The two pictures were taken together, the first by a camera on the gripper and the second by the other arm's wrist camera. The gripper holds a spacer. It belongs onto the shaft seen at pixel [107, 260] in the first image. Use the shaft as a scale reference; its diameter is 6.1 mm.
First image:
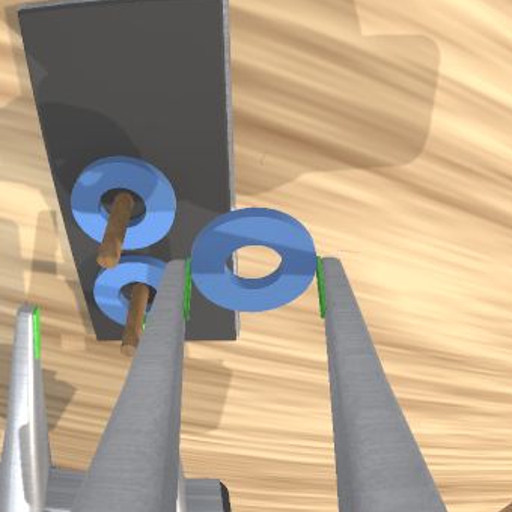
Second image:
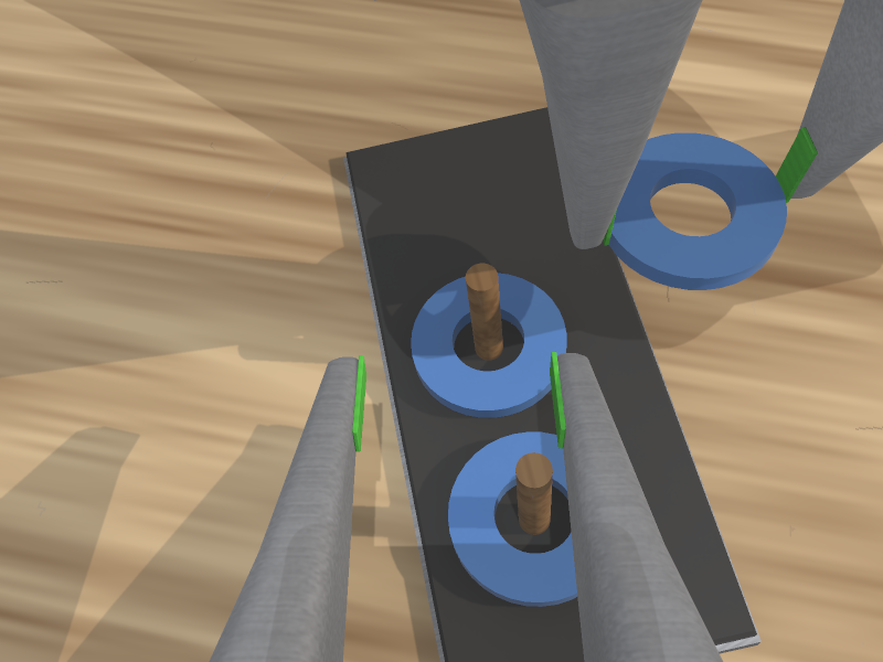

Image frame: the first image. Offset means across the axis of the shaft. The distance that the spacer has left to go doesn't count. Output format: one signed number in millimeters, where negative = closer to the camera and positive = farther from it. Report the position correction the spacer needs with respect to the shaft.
9.5

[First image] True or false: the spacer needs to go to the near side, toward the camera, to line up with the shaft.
False

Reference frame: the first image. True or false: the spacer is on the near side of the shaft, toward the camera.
True

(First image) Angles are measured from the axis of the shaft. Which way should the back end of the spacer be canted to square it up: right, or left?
It should be canted left.

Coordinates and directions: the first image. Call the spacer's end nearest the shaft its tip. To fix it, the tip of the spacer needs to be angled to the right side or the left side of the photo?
It needs to be angled to the right side.

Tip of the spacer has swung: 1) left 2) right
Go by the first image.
1

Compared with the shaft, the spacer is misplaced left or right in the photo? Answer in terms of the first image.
Right

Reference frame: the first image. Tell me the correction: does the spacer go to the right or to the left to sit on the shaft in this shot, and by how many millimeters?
To the left, 39.1 millimeters
